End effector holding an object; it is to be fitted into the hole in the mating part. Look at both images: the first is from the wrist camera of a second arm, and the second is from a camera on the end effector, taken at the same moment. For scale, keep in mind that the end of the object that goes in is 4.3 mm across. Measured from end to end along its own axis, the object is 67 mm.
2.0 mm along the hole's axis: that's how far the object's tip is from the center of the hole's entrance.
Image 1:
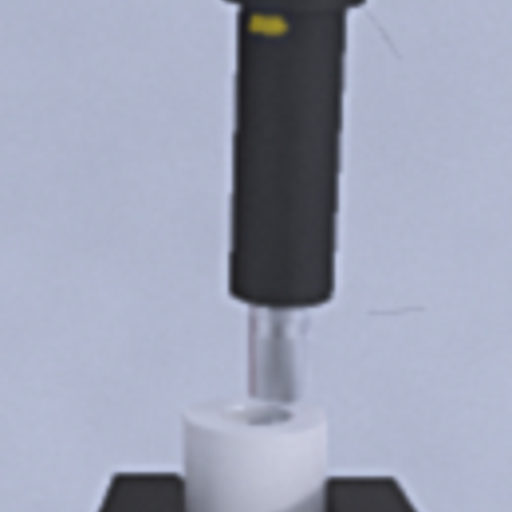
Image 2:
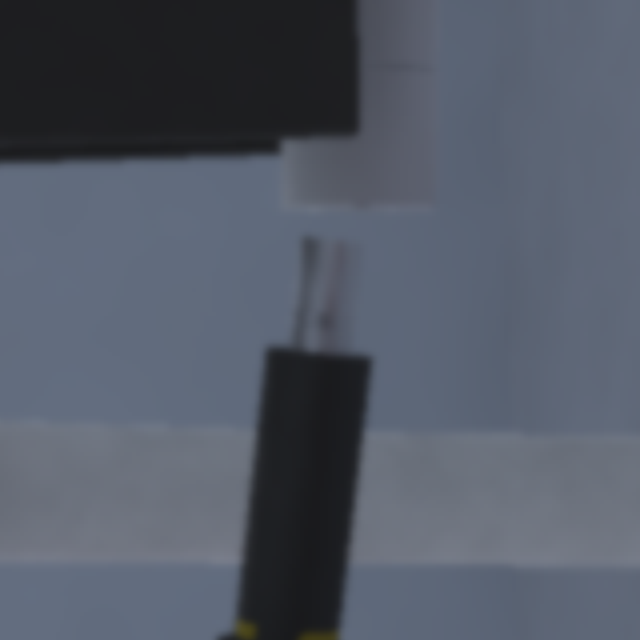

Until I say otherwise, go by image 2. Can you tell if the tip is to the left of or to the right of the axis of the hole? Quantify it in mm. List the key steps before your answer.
Tip at (332, 239), hole at (358, 208)
Gap along the axis ≈ 2.0 mm
Pushed straight in, it lands at (332, 209)
Its miss has a component of 25.8 px to the left
Scale that way ≈ 15.33 px/mm
Offset = 25.8 / 15.33 = 1.7 mm
=> left, 1.7 mm

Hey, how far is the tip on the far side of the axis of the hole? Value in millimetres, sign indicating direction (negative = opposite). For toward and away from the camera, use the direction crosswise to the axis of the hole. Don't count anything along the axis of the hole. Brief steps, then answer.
Image 2: tip at (332, 239), hole at (358, 208)
Image 1: tip at (276, 393), hole at (255, 414)
Let g be the gap along the axis, d the offset away from image 2's camera, and s the offset to the right in image 2
s ≈ -1.7 mm
In image 2 it looks 2.0 mm out along the axis: 1.0 g + 0.04 d = 2.0
In image 1 it looks 1.4 mm across the axis (right is positive): 0.99 d - 0.13 s = 1.4
Solving: g = 2.0 mm, d = 1.2 mm
=> +1.2

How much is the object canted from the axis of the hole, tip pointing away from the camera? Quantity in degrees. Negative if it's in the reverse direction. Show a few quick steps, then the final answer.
If it were straight, the object would be seen about 89° from end-on
It's seen about 89° from end-on
Its tail end leans 89 - 89 = 0°
=> 0

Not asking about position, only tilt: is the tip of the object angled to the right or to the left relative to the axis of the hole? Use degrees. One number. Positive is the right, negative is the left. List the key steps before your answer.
Tip at (332, 239)
20 mm back along its center line: (297, 538)
If it were straight, that would be at (330, 540)
The difference has a component of 32.4 px to the left
At about 14.9 px/mm, that's 32.4 / 14.9 = 2.2 mm
Its tail end leans asin(2.2 / 20) = 6° that way, so its tip points to the right
=> +6
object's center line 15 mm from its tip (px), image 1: (285, 184)
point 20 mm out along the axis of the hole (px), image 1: (262, 131)
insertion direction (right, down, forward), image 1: [-0.02, 0.98, 0.18]
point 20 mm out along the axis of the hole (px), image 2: (355, 513)
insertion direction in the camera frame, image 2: [0.00, -0.99, -0.12]
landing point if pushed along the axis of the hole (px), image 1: (276, 421)
